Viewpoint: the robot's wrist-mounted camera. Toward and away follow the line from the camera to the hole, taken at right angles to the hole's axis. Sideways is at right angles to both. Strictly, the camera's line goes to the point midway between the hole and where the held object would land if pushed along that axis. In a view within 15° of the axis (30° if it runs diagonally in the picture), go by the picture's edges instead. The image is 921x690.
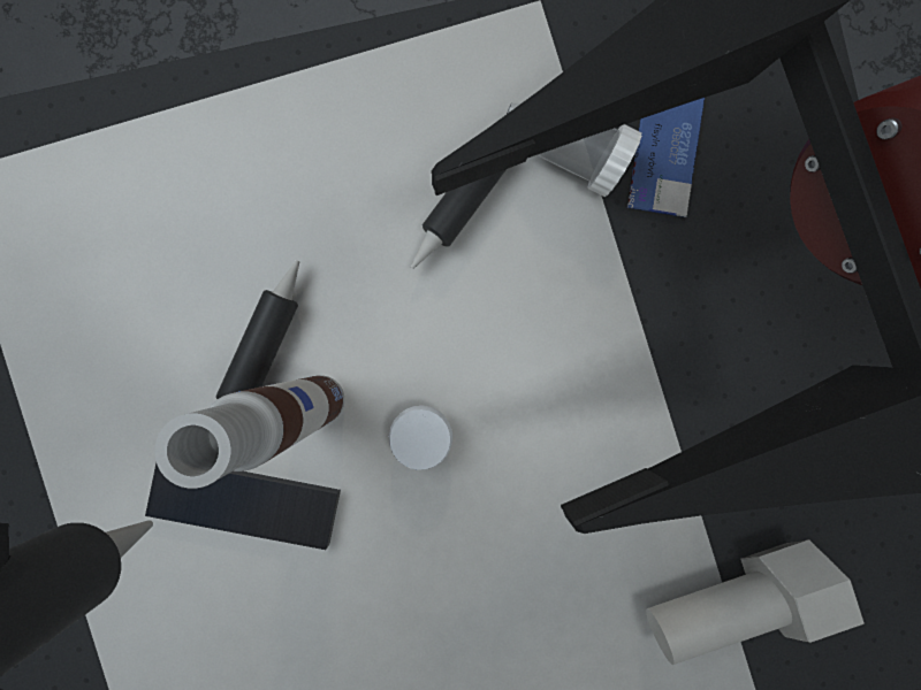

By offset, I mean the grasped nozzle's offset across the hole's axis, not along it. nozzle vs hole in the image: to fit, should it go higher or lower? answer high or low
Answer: high
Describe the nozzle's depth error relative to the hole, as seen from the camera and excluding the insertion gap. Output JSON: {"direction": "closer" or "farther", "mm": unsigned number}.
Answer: {"direction": "farther", "mm": 12.6}
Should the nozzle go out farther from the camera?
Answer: No
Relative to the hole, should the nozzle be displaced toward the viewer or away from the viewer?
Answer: Toward the viewer
